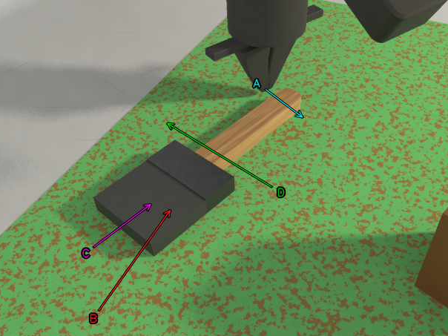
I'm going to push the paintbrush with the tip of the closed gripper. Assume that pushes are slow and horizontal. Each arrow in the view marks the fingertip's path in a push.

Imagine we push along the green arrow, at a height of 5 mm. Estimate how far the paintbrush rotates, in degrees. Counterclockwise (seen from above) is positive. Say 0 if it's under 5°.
46
